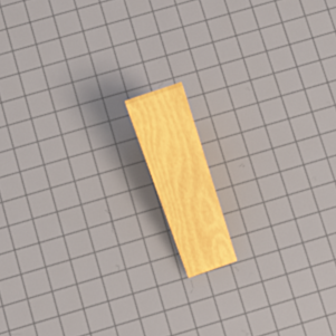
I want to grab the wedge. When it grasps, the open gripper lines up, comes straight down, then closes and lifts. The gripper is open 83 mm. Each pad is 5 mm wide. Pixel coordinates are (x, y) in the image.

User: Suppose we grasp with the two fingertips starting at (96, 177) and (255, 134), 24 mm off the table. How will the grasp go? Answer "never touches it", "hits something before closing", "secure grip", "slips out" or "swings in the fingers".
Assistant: secure grip
